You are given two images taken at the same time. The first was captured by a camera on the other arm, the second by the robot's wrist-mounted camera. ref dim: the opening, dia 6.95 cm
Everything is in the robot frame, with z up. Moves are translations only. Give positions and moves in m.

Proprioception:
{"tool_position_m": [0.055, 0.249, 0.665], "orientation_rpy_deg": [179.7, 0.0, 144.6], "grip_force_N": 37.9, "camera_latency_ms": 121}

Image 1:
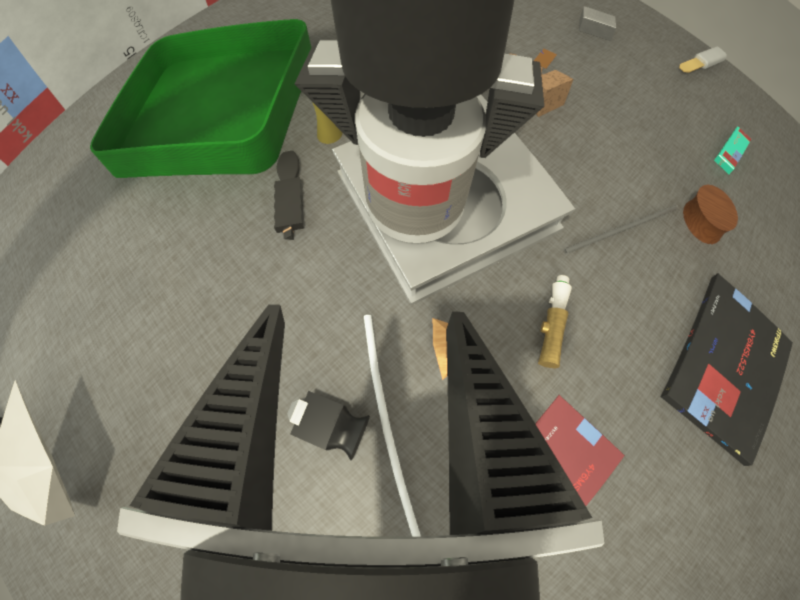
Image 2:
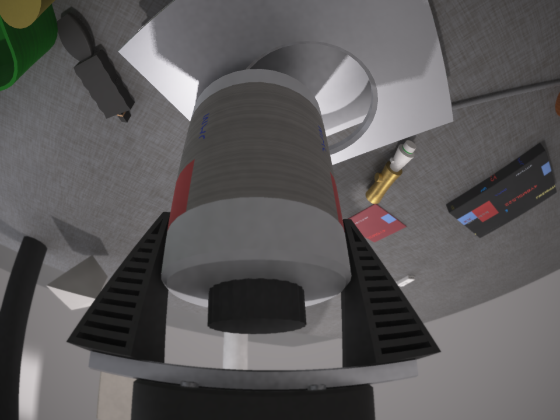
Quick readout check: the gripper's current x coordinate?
0.055
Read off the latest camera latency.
121 ms
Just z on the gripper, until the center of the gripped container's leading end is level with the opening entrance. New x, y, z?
[0.055, 0.249, 0.662]
